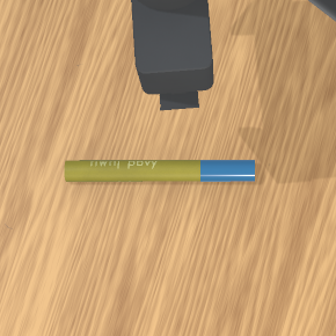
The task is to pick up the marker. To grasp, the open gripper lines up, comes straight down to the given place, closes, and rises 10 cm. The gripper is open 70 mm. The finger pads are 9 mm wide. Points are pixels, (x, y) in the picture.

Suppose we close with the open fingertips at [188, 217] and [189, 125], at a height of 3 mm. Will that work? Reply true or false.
true
